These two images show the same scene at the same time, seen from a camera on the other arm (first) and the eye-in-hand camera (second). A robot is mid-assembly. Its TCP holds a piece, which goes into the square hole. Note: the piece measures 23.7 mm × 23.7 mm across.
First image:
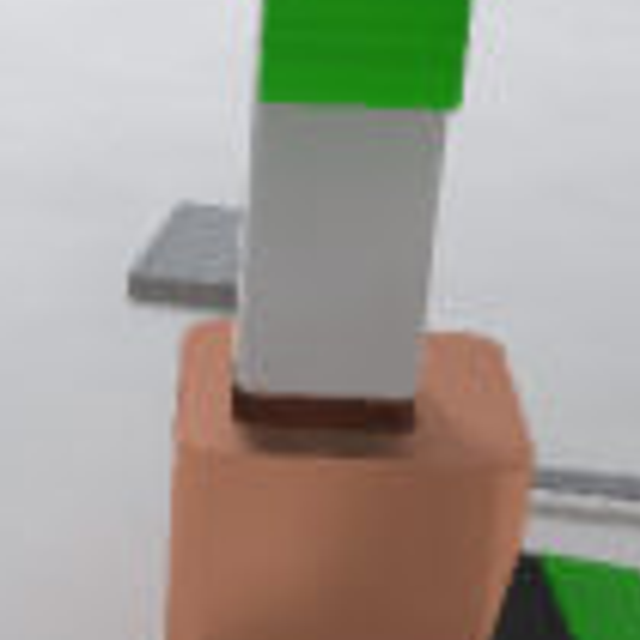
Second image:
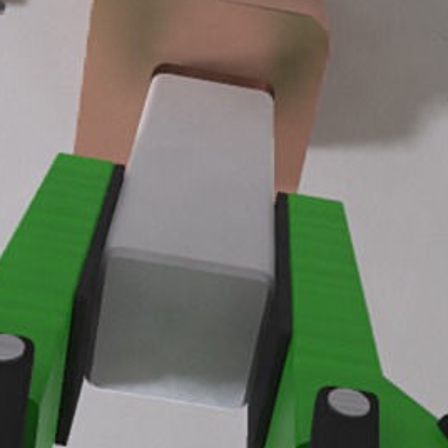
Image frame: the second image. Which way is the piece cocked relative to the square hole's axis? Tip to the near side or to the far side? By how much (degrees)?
0°
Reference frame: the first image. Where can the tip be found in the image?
(323, 365)
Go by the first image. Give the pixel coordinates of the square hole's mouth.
(321, 392)
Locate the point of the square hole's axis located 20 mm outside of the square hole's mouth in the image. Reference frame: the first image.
(332, 253)
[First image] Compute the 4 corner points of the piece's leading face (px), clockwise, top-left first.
(242, 331), (400, 340), (411, 402), (242, 393)
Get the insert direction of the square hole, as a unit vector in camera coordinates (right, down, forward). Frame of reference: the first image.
[-0.02, 0.91, 0.42]
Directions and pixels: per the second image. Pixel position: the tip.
(204, 136)
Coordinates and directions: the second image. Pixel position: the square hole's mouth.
(205, 128)
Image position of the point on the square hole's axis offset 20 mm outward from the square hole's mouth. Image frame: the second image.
(199, 172)
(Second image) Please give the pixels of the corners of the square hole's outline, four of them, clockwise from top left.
(153, 60), (277, 82), (254, 192), (136, 172)
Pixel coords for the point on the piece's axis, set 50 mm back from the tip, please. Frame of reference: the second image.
(186, 268)
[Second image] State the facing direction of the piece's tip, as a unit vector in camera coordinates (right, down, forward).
[0.01, -0.43, 0.90]
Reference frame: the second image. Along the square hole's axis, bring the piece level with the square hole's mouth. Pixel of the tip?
(205, 128)
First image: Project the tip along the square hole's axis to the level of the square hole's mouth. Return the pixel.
(321, 392)
